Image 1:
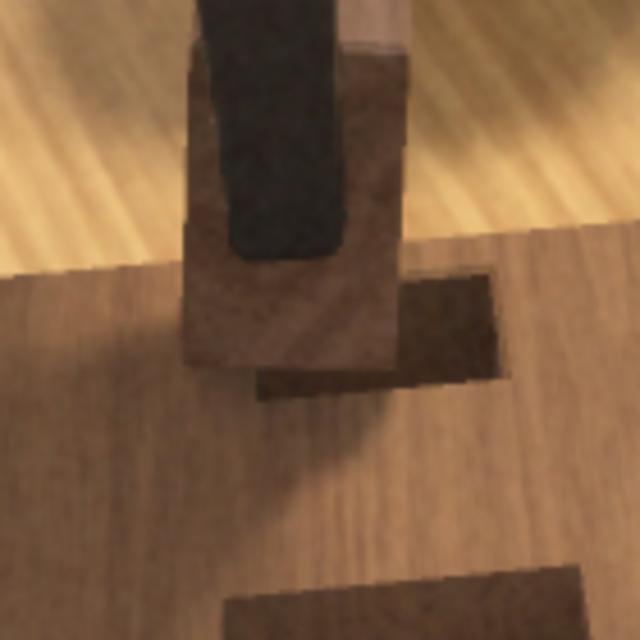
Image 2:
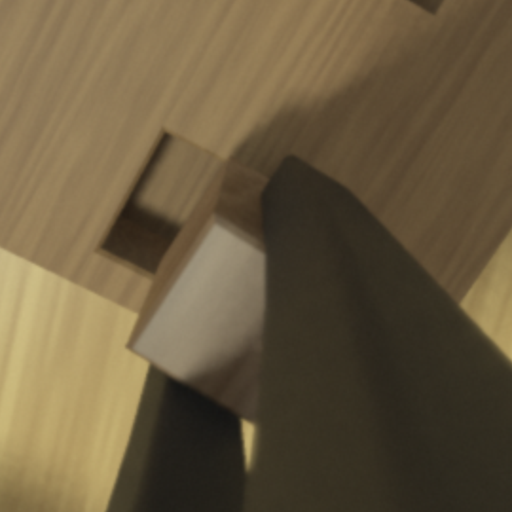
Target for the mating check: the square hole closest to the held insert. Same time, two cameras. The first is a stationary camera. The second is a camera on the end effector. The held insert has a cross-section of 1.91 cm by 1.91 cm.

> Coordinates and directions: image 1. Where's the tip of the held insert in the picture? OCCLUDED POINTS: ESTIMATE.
(290, 319)
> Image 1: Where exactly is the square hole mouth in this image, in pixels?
(379, 330)
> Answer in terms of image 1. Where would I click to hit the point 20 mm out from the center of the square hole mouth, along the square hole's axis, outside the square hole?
(365, 134)
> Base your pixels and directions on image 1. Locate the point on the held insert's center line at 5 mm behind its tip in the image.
(292, 271)
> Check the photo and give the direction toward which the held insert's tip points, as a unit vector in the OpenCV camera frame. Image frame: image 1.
[-0.08, 0.93, 0.37]
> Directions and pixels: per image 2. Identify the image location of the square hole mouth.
(193, 224)
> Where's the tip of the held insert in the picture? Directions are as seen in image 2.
(249, 239)
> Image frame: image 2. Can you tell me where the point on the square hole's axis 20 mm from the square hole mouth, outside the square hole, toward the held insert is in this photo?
(189, 280)
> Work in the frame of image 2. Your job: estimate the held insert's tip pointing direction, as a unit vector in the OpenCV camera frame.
[0.04, -0.20, 0.98]
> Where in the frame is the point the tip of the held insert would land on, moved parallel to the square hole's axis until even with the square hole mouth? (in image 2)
(249, 230)
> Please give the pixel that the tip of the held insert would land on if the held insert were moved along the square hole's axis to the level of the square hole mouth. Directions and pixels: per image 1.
(293, 354)
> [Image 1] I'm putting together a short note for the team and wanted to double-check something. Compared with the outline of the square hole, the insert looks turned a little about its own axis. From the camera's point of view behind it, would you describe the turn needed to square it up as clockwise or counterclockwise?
Counterclockwise
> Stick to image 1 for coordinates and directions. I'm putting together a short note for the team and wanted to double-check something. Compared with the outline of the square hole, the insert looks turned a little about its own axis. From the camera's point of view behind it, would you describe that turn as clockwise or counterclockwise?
Clockwise
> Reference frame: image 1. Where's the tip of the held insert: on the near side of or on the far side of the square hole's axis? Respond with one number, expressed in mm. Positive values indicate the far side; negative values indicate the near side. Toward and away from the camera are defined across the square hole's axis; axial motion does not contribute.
-3
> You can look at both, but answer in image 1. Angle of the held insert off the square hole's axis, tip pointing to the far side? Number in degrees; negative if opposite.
3
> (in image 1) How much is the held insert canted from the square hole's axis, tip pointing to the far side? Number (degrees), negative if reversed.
3
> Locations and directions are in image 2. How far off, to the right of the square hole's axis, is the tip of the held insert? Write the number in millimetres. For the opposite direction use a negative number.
8
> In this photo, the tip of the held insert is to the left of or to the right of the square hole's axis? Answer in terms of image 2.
right
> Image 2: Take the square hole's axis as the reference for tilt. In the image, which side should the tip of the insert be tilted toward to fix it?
Left
